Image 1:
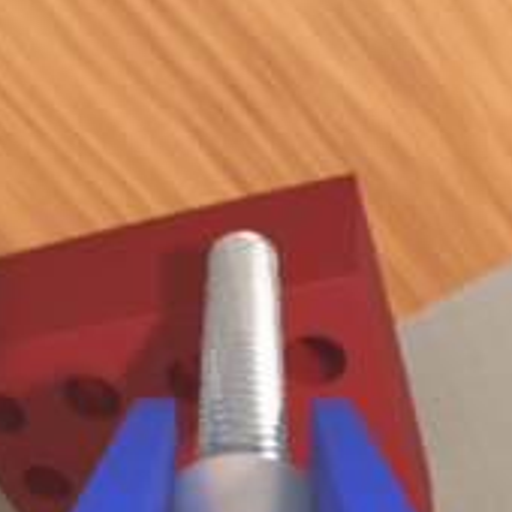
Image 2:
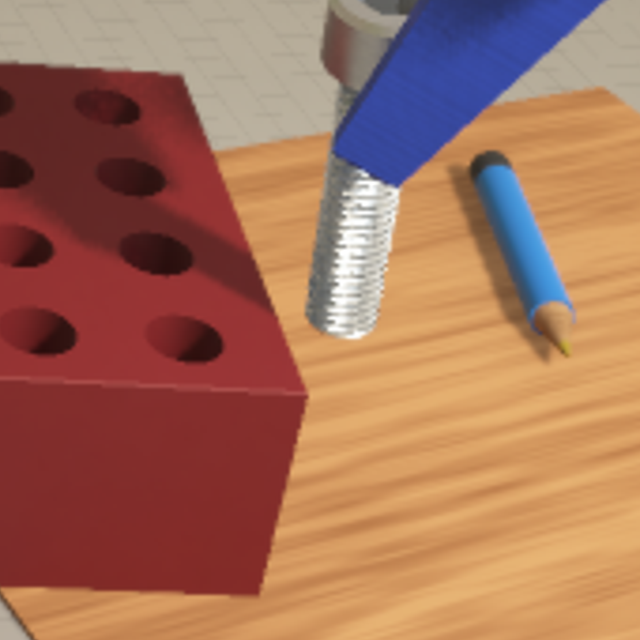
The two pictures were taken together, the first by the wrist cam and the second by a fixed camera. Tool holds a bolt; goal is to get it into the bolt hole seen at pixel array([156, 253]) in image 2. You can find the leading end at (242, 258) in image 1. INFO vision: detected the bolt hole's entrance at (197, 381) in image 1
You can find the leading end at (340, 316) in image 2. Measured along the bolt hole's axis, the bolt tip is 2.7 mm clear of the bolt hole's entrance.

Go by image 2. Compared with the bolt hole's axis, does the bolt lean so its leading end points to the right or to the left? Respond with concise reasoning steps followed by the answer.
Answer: Leading end at (340, 316)
50 mm back along its center line: (371, 128)
If it were straight, that would be at (389, 118)
The difference has a component of 16.4 px to the left
At about 4.96 px/mm, that's 16.4 / 4.96 = 3.3 mm
Its back end leans asin(3.3 / 50) = 4° that way, so its leading end points to the right
Answer: right
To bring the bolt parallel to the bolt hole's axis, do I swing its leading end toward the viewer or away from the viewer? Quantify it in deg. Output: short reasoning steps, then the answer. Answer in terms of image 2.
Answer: Leading end at (340, 316)
50 mm back along its center line: (371, 128)
If it were straight, that would be at (389, 118)
The difference has a component of 12.3 px toward the viewer
At about 2.3 px/mm, that's 12.3 / 2.3 = 5.3 mm
Its back end leans asin(5.3 / 50) = 6° that way, so its leading end points away from the viewer
Answer: 6° toward
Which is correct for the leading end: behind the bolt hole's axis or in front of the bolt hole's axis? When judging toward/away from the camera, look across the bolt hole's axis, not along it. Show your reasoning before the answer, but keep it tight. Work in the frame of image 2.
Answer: Image 2: leading end at (340, 316), bolt hole at (156, 253)
Image 1: leading end at (242, 258), bolt hole at (197, 381)
Let g be the gap along the axis, d the offset away from image 2's camera, and s the offset to the right in image 2
s ≈ 41.7 mm
In image 2 it looks -4.6 mm out along the axis: 0.85 g + 0.53 d - 0.02 s = -4.6
In image 1 it looks 3.9 mm across the axis (right is positive): -0.99 d - 0.17 s = 3.9
Solving: g = 2.5 mm, d = -11.1 mm
Answer: in front
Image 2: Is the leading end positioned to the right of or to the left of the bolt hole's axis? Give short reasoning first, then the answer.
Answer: Leading end at (340, 316), bolt hole at (156, 253)
Gap along the axis ≈ 2.7 mm
Pushed straight in, it lands at (337, 327)
Its miss has a component of 193.3 px to the right
Scale that way ≈ 4.63 px/mm
Offset = 193.3 / 4.63 = 41.7 mm
Answer: right
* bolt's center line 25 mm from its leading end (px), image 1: (242, 332)
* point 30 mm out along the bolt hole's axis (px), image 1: (178, 465)
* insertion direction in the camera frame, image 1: [0.08, -0.59, 0.81]
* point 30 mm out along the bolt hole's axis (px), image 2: (179, 139)
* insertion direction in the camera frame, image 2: [-0.12, 0.90, 0.43]
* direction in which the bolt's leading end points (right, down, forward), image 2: [-0.03, 0.86, 0.50]
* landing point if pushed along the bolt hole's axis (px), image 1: (244, 252)
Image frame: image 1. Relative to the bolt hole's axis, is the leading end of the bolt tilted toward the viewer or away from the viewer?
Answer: toward
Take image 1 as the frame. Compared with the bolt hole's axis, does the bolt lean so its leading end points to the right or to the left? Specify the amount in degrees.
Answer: 7° left
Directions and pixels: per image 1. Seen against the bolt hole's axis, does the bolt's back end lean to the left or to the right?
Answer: right
